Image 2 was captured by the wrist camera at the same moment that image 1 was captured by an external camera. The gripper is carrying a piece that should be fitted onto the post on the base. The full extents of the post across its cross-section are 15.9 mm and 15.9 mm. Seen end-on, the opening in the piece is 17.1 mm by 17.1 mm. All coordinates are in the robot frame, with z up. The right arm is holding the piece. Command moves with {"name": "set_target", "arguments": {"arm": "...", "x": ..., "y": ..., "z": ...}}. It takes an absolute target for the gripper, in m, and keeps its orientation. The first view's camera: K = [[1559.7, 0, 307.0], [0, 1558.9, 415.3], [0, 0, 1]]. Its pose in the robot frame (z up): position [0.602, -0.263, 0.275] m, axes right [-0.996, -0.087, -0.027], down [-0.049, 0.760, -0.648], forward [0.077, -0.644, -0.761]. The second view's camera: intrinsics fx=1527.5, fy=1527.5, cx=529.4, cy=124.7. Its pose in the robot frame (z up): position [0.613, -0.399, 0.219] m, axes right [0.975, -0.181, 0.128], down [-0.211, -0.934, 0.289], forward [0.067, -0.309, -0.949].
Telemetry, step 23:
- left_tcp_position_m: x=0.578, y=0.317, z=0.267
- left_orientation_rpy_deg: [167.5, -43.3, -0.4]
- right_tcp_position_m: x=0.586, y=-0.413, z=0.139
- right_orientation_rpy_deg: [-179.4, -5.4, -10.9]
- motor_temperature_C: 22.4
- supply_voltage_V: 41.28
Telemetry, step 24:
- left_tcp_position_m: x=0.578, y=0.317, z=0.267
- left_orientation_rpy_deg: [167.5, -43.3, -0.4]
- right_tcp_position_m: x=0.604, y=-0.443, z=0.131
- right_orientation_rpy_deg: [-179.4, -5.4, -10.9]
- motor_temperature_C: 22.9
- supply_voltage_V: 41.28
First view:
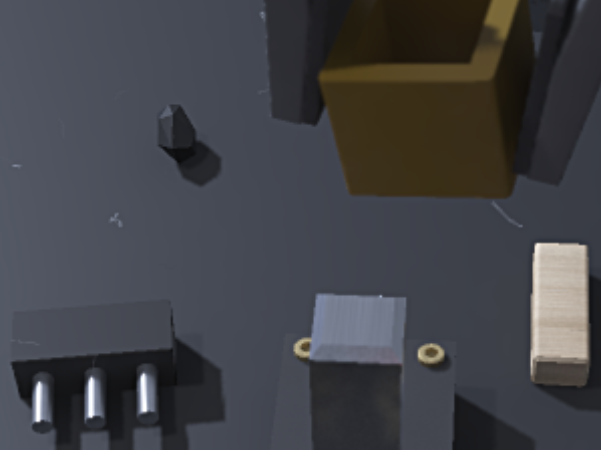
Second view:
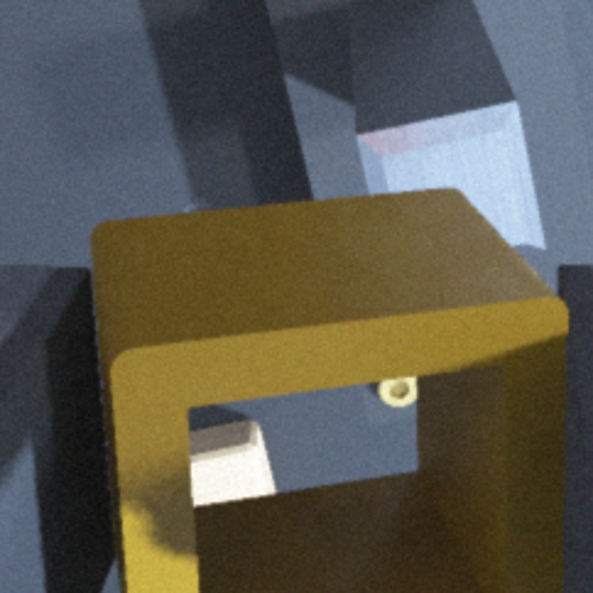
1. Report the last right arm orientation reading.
[-179.4, -5.4, -10.9]
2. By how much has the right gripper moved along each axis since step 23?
x=0.018, y=-0.030, z=-0.008
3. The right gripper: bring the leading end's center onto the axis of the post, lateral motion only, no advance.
{"name": "set_target", "arguments": {"arm": "right", "x": 0.618, "y": -0.450, "z": 0.131}}
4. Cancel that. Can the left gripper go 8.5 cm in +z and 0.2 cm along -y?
{"name": "set_target", "arguments": {"arm": "left", "x": 0.578, "y": 0.315, "z": 0.352}}
